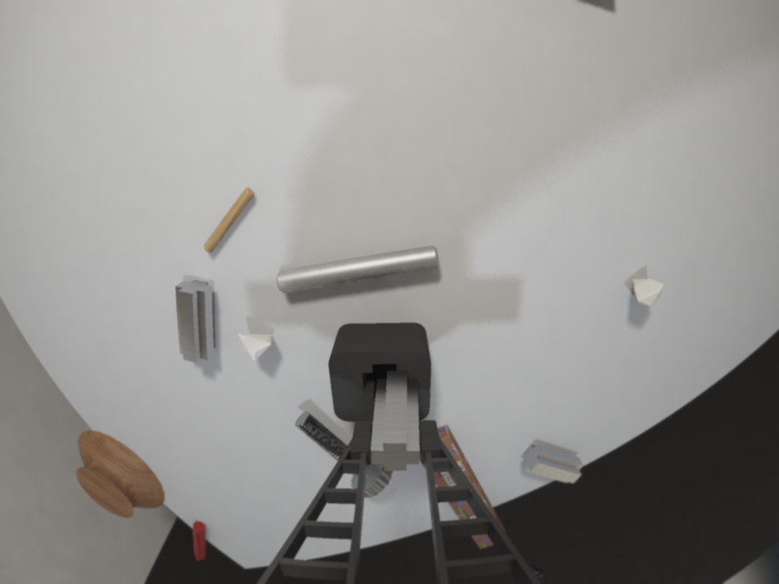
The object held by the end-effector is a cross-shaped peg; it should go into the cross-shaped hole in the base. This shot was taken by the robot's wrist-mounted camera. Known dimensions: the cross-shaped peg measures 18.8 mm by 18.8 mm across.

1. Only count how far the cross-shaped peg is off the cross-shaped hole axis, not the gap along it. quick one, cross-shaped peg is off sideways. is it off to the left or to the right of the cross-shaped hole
to the right

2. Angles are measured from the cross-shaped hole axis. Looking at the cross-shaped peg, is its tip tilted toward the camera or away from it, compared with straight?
toward
